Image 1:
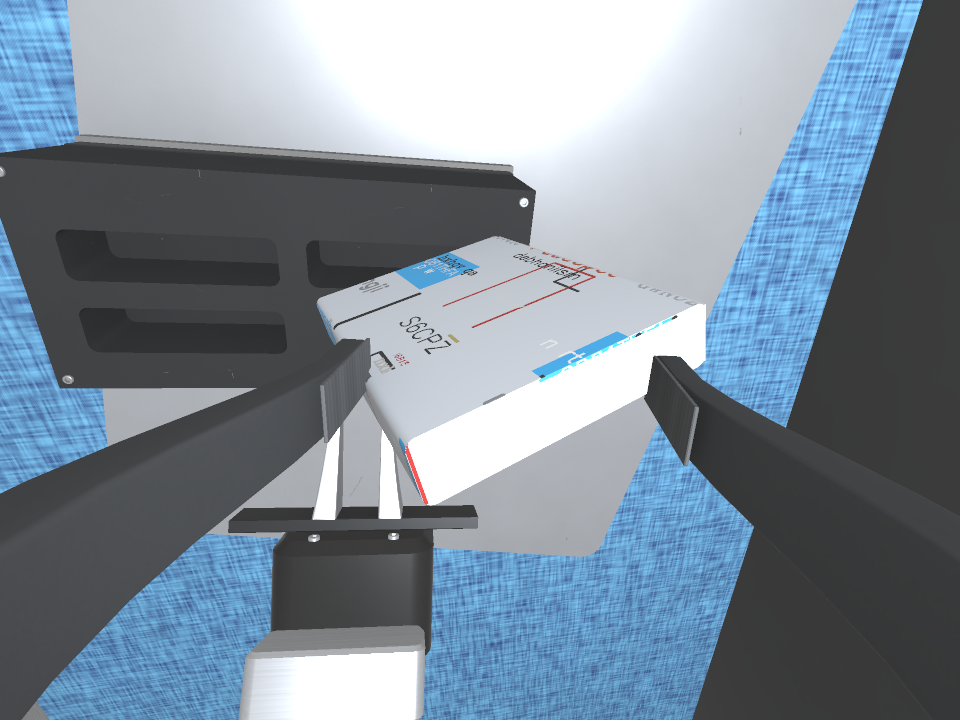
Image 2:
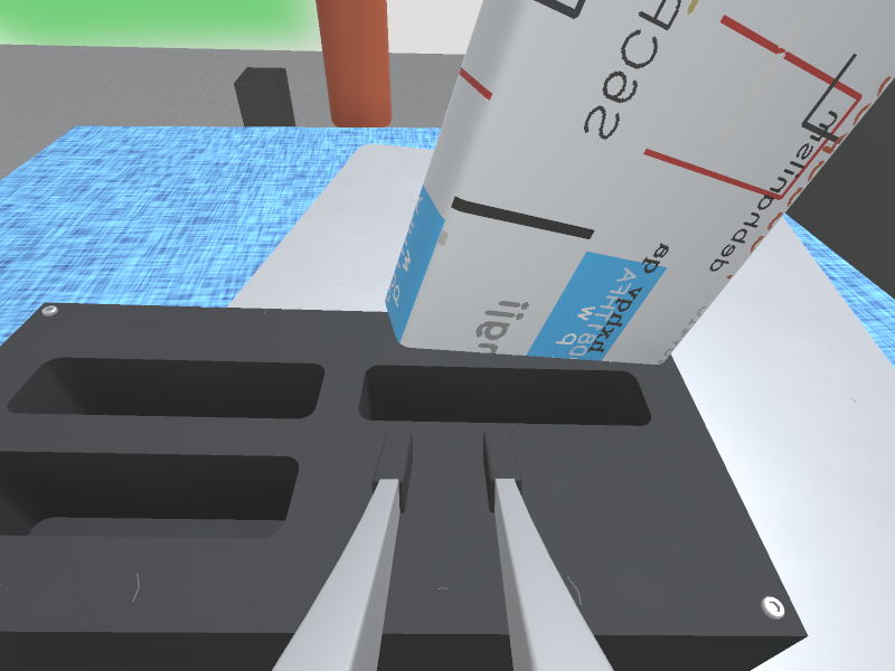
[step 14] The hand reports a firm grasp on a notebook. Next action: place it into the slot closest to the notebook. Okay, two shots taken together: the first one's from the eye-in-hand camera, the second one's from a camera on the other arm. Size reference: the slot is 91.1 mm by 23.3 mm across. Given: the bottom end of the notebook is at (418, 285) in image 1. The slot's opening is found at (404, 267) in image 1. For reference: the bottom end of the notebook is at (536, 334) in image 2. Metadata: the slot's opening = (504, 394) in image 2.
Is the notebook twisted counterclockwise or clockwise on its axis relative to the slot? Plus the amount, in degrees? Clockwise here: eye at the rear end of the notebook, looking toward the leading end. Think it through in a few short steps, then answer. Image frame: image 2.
Across its leading end, its midline runs from (390, 320) to (646, 344)
Matched to the slot, that would run from (387, 290) to (665, 371)
So it's rolled about 17° counterclockwise
So: Counterclockwise, 17°
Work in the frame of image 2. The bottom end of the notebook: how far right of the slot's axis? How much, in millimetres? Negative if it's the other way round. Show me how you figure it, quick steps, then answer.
Leading end at (536, 334), slot at (504, 394)
Gap along the axis ≈ 26.2 mm
Pushed straight in, it lands at (524, 394)
Its miss has a component of 19.6 px right
Scale that way ≈ 3.14 px/mm
Offset = 19.6 / 3.14 = 6.2 mm
So: 6.2
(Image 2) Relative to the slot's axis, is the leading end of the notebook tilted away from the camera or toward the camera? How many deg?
Toward, 9°
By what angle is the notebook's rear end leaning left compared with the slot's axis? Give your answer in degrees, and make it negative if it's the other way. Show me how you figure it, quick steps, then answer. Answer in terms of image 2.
Leading end at (536, 334)
50 mm back along its center line: (633, 166)
If it were straight, that would be at (572, 160)
The difference has a component of 64.0 px right
At about 4.65 px/mm, that's 64.0 / 4.65 = 13.8 mm
Its rear end leans asin(13.8 / 50) = 16° that way, so its leading end points left
So: -16
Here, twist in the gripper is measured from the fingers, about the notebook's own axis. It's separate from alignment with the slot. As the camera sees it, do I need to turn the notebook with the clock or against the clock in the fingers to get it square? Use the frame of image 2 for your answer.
with
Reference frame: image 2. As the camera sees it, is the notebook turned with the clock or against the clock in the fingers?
against
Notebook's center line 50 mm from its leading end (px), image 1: (464, 318)
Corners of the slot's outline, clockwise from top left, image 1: (305, 239), (497, 248), (493, 292), (309, 287)
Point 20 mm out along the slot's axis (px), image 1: (404, 280)
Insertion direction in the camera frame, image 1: [-0.14, -0.45, 0.88]
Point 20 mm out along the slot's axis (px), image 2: (511, 349)
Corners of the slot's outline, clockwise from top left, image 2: (366, 364), (633, 371), (655, 426), (356, 420)
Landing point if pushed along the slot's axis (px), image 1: (417, 268)
